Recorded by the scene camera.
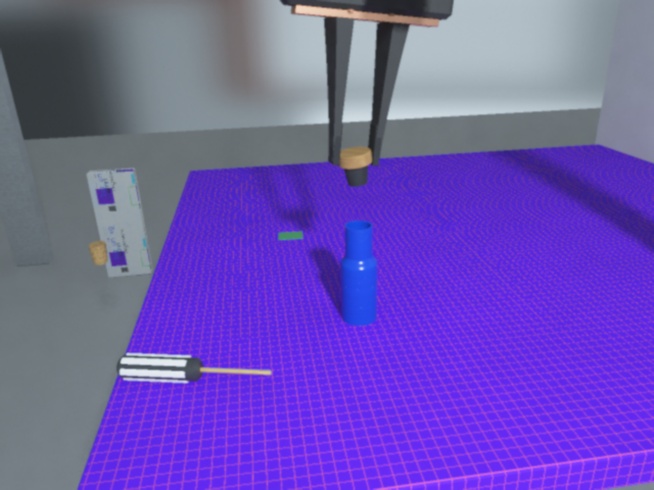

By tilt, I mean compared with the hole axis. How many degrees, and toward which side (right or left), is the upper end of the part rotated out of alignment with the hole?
6.8° to the left
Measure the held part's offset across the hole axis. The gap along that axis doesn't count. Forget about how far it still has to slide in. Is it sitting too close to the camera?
No
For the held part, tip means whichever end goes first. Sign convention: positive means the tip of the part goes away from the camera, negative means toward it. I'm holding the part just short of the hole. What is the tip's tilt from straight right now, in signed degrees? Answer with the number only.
4.0
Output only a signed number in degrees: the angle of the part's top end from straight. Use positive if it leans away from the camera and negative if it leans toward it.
-4.0
